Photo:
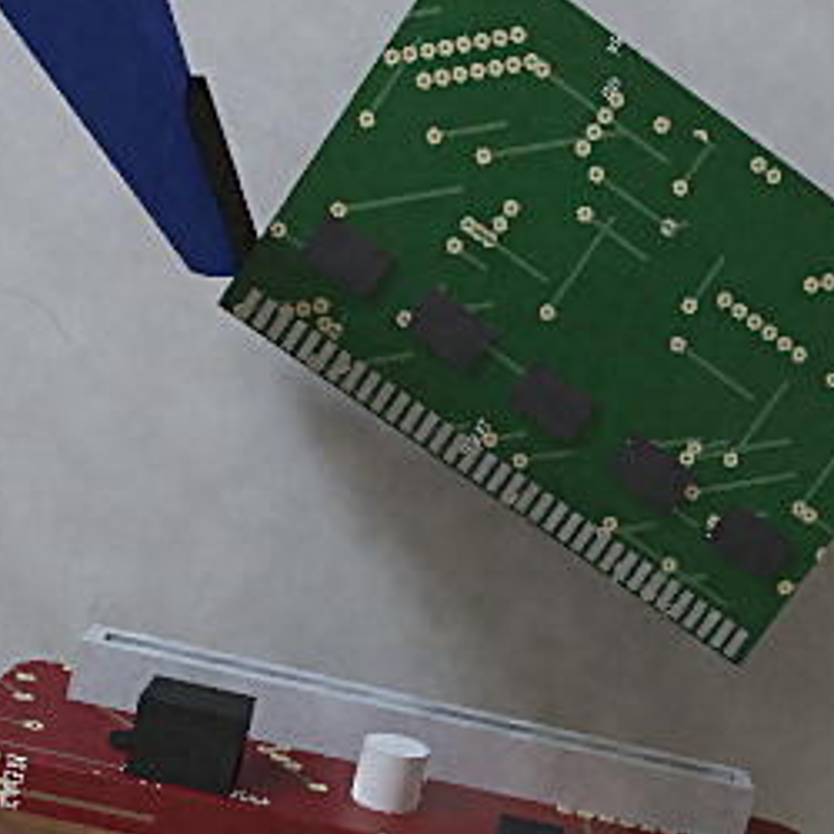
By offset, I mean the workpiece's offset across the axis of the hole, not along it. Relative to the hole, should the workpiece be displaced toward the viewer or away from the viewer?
Toward the viewer
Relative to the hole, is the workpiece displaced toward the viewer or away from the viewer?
Away from the viewer
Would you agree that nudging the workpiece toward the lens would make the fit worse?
No
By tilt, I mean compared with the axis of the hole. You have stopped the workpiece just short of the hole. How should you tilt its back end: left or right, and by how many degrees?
Left, 21°
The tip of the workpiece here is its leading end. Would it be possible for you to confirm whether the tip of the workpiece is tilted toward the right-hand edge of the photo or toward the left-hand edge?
It is tilted toward the left-hand edge.
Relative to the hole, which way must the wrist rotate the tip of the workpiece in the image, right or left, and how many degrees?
Right, 21 degrees
